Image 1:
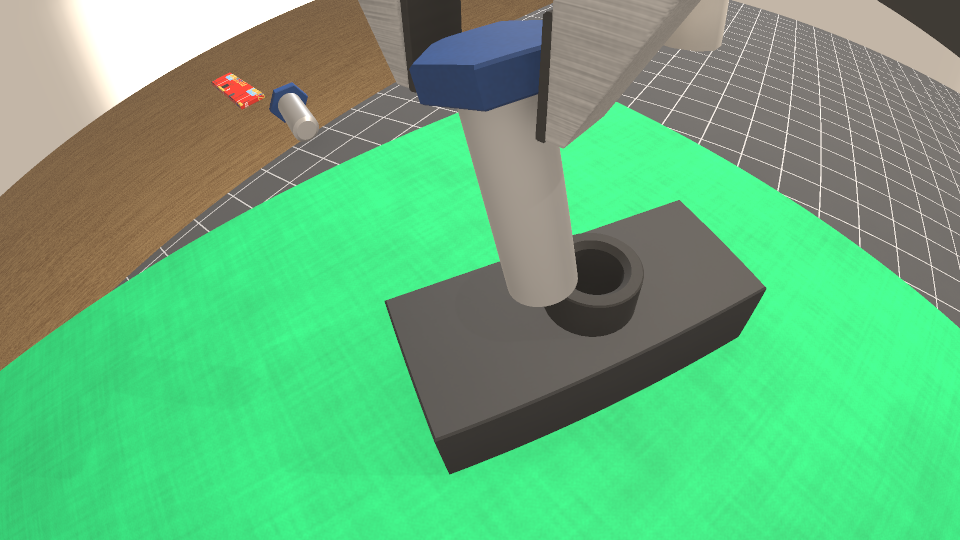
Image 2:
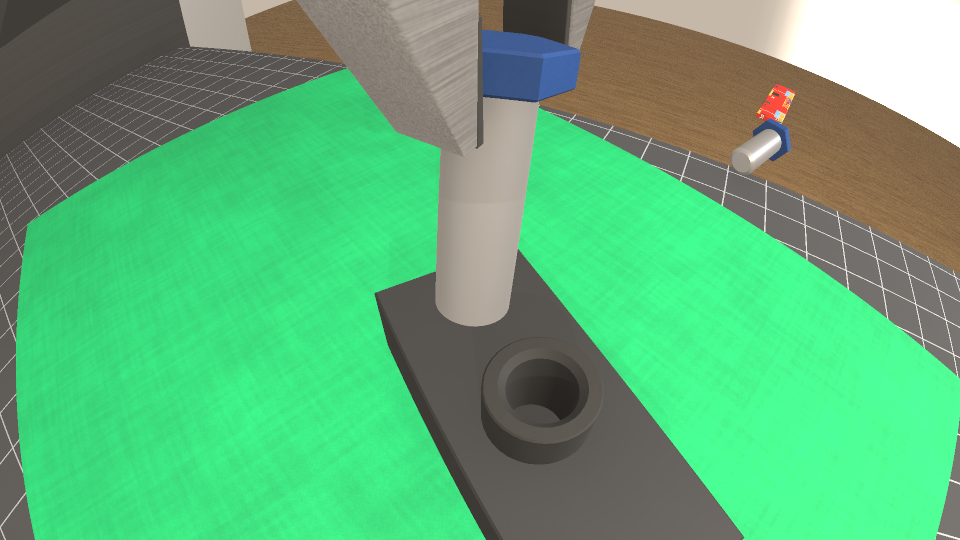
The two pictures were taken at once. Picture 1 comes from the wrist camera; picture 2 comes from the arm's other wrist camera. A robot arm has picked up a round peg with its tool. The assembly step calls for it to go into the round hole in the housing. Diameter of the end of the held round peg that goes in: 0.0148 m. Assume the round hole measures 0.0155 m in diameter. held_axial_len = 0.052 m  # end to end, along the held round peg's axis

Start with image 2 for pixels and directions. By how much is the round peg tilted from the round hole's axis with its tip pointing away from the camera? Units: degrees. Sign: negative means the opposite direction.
-10
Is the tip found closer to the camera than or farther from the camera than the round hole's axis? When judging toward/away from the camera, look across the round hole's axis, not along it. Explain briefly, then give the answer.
Image 2: tip at [471, 307], round hole at [543, 385]
Image 1: tip at [543, 286], round hole at [594, 266]
Let g be the gap along the axis, d the offset away from image 2's camera, and s the offset to the right in image 2
s ≈ -15.9 mm
In image 2 it looks 12.0 mm out along the axis: 0.5 g + 0.85 d + 0.14 s = 12.0
In image 1 it looks -5.9 mm out along the axis: 0.69 g - 0.06 d + 0.72 s = -5.9
Solving: g = 9.0 mm, d = 11.4 mm
Final answer: farther
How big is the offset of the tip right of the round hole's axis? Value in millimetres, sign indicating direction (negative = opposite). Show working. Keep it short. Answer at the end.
Tip at [471, 307], round hole at [543, 385]
Gap along the axis ≈ 9.2 mm
Pushed straight in, it lands at [472, 334]
Its miss has a component of 76.0 px left
Scale that way ≈ 4.77 px/mm
Offset = 76.0 / 4.77 = 15.9 mm
Final answer: -15.9
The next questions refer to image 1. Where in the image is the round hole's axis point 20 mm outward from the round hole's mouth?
[604, 204]
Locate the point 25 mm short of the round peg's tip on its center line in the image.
[523, 187]
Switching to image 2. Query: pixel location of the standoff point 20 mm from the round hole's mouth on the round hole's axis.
[557, 327]
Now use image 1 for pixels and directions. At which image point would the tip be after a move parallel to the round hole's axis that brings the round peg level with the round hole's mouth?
[542, 312]
